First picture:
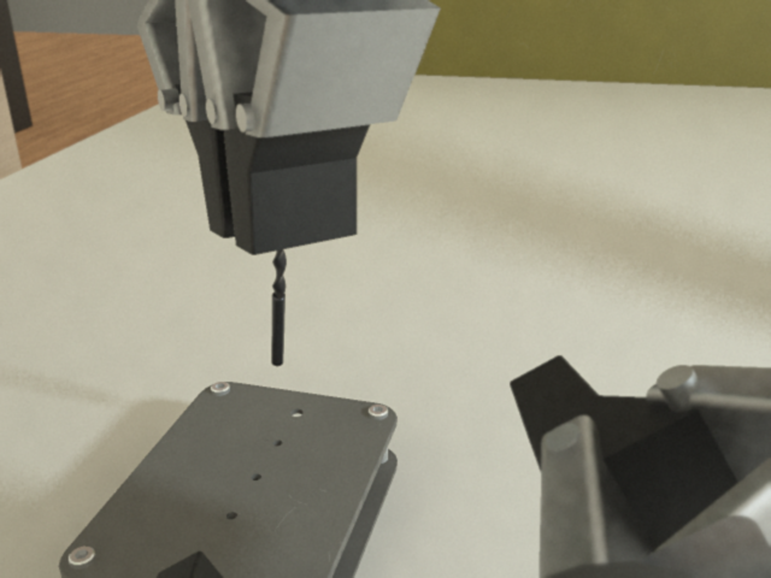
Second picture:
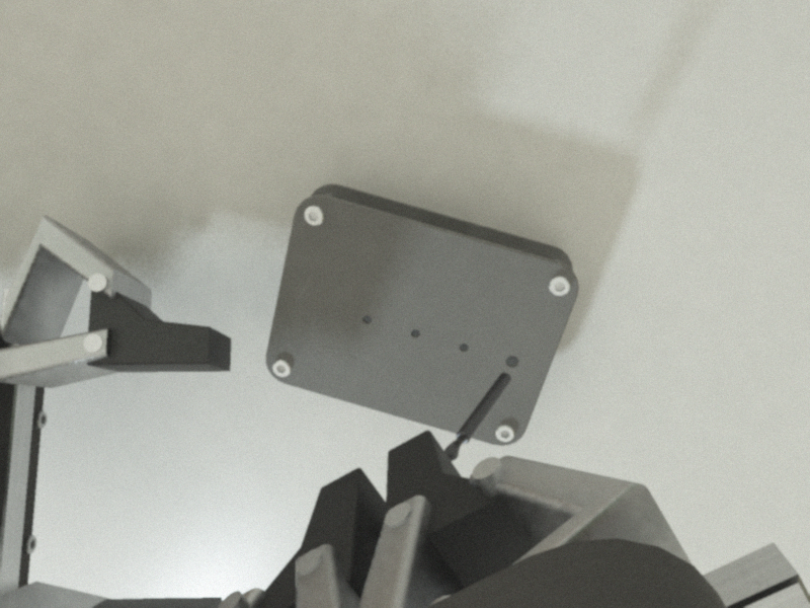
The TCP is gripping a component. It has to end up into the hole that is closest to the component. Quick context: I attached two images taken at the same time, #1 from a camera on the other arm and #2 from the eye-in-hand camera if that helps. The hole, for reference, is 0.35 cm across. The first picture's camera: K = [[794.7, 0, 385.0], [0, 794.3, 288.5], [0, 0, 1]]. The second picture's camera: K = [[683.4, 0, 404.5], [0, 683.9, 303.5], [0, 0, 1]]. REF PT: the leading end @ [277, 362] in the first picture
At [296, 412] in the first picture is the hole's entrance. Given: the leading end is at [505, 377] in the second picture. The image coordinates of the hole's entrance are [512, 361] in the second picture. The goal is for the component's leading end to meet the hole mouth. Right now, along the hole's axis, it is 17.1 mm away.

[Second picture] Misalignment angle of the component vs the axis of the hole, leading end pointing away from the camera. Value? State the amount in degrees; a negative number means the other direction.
-5
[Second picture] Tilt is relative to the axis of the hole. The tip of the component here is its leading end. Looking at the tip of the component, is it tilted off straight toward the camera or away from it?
Toward
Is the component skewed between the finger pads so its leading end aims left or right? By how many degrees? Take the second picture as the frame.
29° right
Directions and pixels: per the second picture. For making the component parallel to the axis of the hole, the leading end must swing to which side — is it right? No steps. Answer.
no
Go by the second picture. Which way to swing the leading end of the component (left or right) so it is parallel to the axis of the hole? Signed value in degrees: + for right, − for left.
-22
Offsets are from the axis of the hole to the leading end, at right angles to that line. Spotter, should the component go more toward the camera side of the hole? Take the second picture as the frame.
No
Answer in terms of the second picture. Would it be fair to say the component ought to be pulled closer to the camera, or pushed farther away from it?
pushed
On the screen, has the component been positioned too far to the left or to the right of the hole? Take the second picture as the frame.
It has been positioned too far to the left.
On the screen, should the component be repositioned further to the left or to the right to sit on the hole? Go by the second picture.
It should be repositioned further to the right.
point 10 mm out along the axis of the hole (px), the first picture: [294, 381]
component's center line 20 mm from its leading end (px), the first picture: [278, 311]
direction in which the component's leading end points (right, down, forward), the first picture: [-0.11, 0.67, 0.74]
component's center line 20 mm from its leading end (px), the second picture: [473, 422]
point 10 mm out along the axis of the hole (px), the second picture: [513, 378]
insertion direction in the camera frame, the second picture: [0.12, -0.35, 0.93]
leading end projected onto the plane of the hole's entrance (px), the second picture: [504, 348]
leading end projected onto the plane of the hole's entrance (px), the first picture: [281, 417]
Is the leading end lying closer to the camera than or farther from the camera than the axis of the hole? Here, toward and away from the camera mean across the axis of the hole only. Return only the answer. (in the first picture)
closer
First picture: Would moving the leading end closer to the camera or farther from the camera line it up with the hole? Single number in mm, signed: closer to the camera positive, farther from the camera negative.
-2
